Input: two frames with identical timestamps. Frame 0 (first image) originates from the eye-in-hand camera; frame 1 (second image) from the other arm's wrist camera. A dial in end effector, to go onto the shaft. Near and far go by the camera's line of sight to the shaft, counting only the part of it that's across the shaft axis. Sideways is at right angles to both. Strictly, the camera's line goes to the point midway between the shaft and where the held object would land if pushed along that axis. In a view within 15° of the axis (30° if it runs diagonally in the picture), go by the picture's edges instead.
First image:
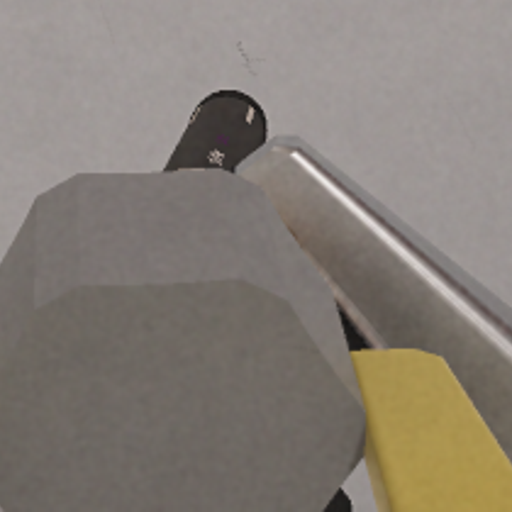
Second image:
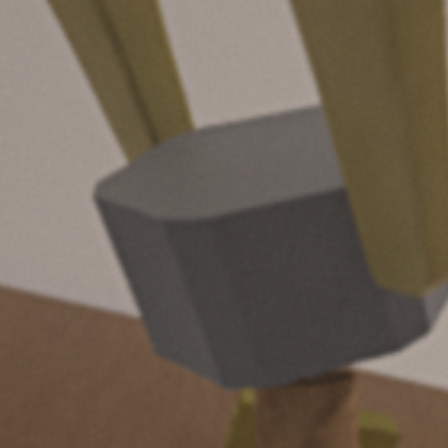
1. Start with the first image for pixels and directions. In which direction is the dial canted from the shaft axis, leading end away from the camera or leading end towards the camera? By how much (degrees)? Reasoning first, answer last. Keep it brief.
Leading end at (153, 314)
10 mm back along its center line: (160, 395)
If it were straight, that would be at (138, 351)
The difference has a component of 35.2 px away from the camera
At about 13.69 px/mm, that's 35.2 / 13.69 = 2.6 mm
Its back end leans asin(2.6 / 10) = 15° that way, so its leading end points towards the camera
Final answer: Towards, 15 degrees

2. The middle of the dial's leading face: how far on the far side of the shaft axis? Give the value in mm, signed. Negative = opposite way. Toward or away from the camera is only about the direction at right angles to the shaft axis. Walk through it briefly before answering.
The first image: leading end at (153, 314), shaft at (158, 311)
The second image: leading end at (317, 307), shaft at (305, 376)
Let g be the gap along the axis, d the offset away from the first image's camera, and s the offset to the right in the first image
s ≈ -0.3 mm
In the first image it looks 0.4 mm out along the axis: 0.27 g + 0.96 d = 0.4
In the second image it looks 6.3 mm out along the axis: 0.98 g - 0.03 d - 0.19 s = 6.3
Solving: g = 6.3 mm, d = -1.4 mm
Final answer: -1.4

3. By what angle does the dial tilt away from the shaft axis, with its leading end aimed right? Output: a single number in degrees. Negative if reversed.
-15
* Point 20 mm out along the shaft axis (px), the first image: (129, 386)
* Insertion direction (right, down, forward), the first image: [0.17, -0.01, 0.99]
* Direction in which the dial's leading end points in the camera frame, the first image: [0.01, -0.35, 0.94]
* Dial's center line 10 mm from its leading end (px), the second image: (287, 207)
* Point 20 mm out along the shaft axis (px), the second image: (293, 156)
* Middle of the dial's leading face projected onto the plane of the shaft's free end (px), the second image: (320, 374)
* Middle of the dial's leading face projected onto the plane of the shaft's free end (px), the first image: (161, 294)

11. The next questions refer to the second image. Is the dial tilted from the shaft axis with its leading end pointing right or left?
Right

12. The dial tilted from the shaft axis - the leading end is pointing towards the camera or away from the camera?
Away
